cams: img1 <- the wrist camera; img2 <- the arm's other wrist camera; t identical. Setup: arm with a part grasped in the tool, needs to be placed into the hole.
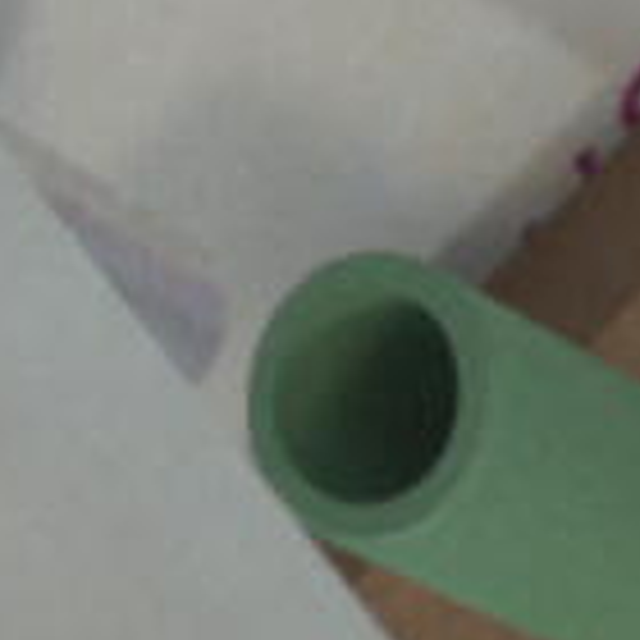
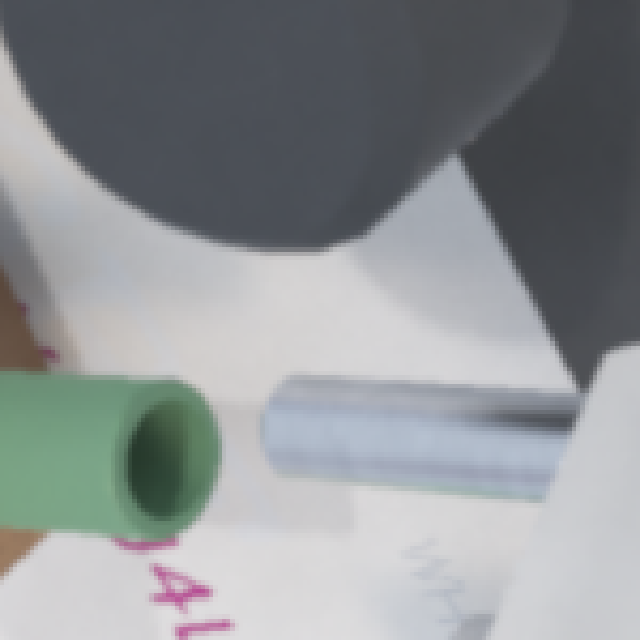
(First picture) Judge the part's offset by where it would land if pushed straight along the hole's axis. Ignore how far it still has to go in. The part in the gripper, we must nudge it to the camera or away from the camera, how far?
To the camera, 3 mm.
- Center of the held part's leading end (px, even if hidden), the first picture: (158, 323)
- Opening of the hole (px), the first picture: (363, 393)
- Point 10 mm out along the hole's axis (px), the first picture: (247, 332)
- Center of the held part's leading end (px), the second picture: (285, 425)
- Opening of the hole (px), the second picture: (169, 459)
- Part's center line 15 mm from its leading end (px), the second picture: (437, 437)
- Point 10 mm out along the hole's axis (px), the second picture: (260, 466)
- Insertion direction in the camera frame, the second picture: [-0.92, -0.01, 0.39]
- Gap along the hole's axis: 12 mm
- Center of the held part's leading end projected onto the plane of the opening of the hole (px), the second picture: (174, 419)
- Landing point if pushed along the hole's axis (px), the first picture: (302, 396)
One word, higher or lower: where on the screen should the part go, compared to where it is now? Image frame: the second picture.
lower
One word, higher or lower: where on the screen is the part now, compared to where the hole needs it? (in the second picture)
higher
